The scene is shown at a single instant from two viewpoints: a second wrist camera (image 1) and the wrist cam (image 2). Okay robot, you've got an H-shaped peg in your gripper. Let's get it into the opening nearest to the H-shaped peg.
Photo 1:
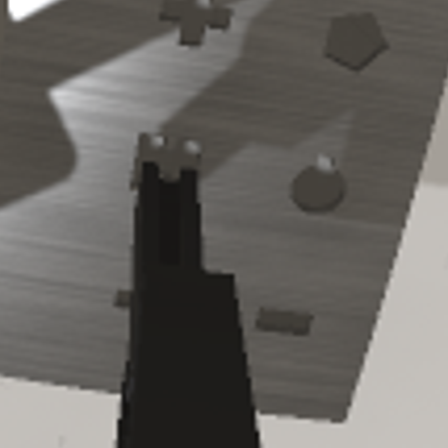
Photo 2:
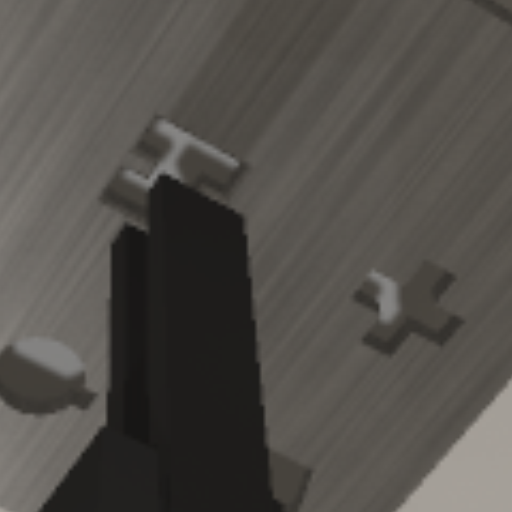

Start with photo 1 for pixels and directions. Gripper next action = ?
It's lined up and straight, so slide it straight in.
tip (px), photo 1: (165,189)
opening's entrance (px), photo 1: (166,166)
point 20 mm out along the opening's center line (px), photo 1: (165,213)
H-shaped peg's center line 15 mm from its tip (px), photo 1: (166,226)
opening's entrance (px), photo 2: (175,184)
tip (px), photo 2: (177,229)
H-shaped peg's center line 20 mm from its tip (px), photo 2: (181,334)
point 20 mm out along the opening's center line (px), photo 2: (179,278)
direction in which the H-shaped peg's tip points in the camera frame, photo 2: [-0.02, -0.52, 0.85]
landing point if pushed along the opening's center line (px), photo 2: (175,183)
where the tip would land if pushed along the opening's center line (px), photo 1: (166,166)
